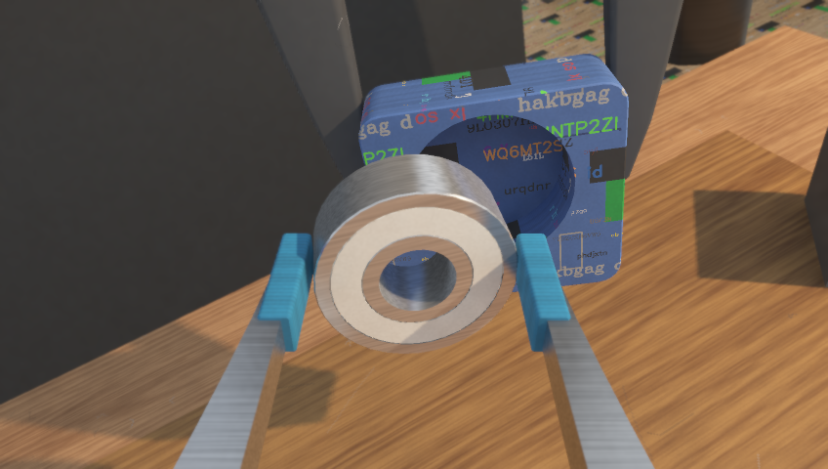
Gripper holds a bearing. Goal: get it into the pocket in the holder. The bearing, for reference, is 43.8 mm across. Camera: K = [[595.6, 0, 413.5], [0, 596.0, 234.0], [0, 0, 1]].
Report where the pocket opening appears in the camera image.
(490, 192)
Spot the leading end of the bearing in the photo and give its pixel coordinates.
(408, 238)
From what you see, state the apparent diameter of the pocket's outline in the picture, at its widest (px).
169 px
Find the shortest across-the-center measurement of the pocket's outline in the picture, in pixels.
142 px
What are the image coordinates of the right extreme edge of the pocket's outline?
(575, 184)
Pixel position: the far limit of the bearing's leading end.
(418, 306)
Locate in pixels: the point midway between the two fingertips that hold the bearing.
(413, 250)
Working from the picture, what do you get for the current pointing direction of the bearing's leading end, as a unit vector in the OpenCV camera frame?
[-0.14, -0.57, 0.81]
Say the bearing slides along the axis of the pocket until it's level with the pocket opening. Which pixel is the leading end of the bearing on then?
(408, 191)
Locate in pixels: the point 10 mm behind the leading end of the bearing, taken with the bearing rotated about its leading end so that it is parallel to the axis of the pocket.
(407, 264)
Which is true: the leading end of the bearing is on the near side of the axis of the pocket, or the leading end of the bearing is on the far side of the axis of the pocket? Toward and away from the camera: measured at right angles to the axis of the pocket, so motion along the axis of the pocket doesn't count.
near side
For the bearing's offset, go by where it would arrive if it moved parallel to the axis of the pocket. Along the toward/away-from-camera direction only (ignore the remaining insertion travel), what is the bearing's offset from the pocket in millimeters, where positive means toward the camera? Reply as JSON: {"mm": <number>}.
{"mm": 2.8}
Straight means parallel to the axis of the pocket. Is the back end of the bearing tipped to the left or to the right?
right
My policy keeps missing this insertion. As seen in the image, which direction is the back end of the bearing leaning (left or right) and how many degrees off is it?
Right, 8 degrees
